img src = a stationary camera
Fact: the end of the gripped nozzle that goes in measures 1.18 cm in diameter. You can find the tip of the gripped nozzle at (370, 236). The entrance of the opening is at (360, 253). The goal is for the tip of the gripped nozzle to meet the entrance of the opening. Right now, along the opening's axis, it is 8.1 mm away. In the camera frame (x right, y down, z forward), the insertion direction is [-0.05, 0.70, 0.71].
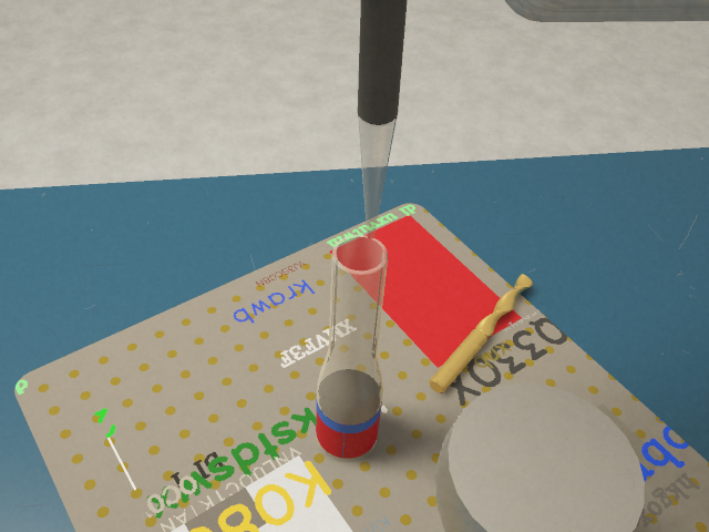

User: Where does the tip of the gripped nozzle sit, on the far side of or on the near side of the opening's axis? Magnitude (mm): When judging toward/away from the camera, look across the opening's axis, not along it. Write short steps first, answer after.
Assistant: Leading end at (370, 236), opening at (360, 253)
Gap along the axis ≈ 8.1 mm
Pushed straight in, it lands at (369, 252)
Its miss has a component of 1.3 px to the far side
Scale that way ≈ 1.97 px/mm
Offset = 1.3 / 1.97 = 0.7 mm
Answer: 0.7 mm to the far side
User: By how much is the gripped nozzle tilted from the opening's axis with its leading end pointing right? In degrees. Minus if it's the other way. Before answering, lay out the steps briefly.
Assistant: Leading end at (370, 236)
50 mm back along its center line: (377, 121)
If it were straight, that would be at (380, 117)
The difference has a component of 3.6 px left
At about 3.32 px/mm, that's 3.6 / 3.32 = 1.1 mm
Its top leans asin(1.1 / 50) = 1° that way, so its leading end points right
Answer: 1
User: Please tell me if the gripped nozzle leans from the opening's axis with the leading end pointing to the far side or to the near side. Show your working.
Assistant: If it were straight, the gripped nozzle would be seen about 46° from end-on
It's seen about 44° from end-on
Its top leans 46 - 44 = 2° to the near side, so its leading end points to the far side
Answer: far side
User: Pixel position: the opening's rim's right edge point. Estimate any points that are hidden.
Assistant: (383, 255)
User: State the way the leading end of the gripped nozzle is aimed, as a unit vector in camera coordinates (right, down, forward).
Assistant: [-0.02, 0.67, 0.74]
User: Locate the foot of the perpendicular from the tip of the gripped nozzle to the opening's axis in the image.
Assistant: (361, 237)
